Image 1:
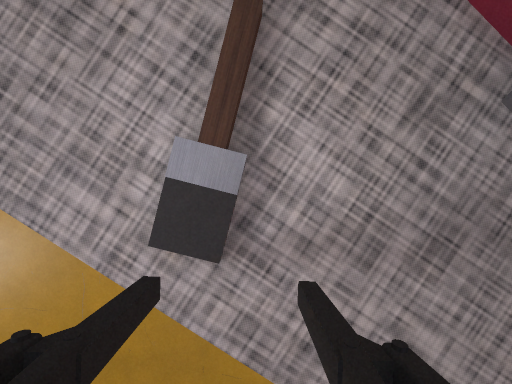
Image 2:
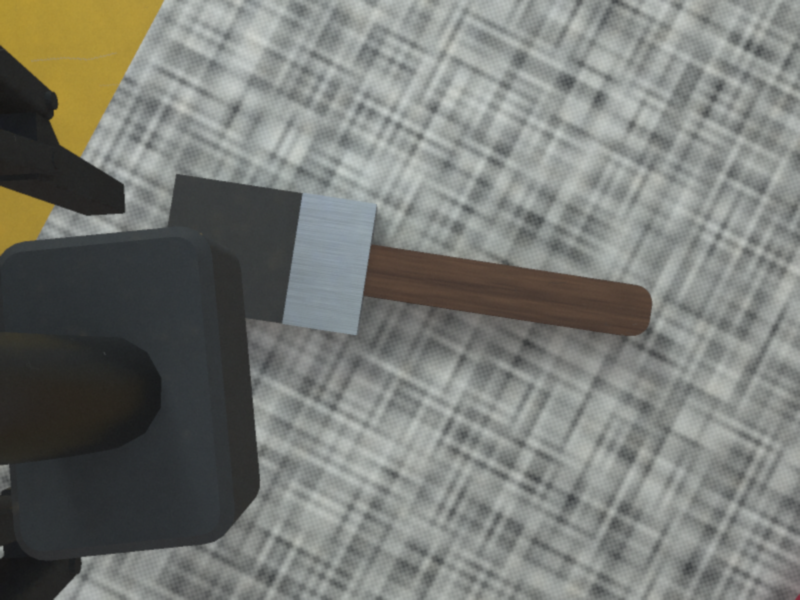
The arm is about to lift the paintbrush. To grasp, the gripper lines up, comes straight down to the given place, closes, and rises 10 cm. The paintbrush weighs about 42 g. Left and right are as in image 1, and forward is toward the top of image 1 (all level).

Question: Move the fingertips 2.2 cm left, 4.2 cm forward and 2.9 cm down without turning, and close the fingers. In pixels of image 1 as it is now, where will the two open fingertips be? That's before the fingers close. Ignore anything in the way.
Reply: (141, 207) and (256, 211)

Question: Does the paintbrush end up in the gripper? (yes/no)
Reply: yes
